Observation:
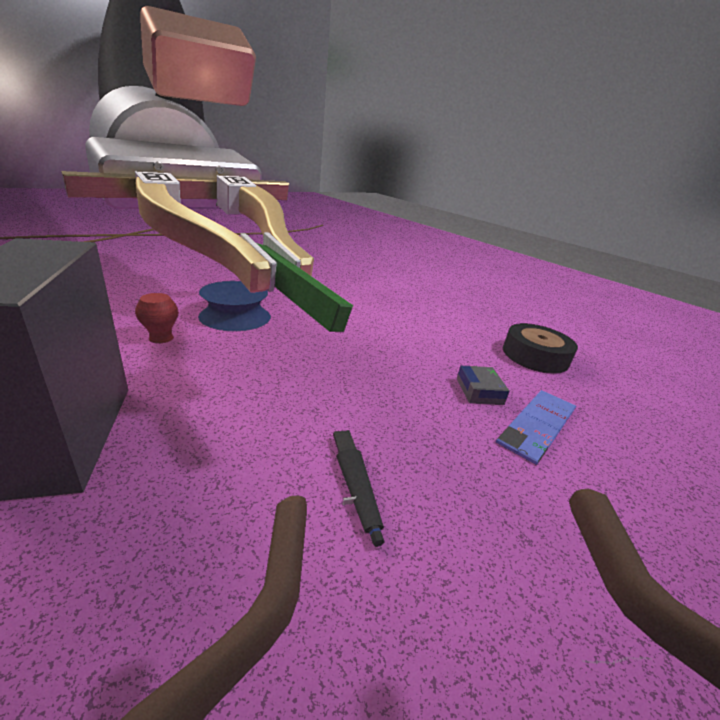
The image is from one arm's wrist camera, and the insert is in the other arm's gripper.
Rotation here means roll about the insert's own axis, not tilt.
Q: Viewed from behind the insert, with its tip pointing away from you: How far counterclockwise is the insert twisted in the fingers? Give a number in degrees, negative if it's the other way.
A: 13.8

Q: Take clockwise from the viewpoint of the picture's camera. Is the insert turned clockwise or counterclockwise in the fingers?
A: clockwise

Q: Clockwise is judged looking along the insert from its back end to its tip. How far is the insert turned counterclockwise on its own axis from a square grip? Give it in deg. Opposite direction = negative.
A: 13.8

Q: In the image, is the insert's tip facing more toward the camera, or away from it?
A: toward

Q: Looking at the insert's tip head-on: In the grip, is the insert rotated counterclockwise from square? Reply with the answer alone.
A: no
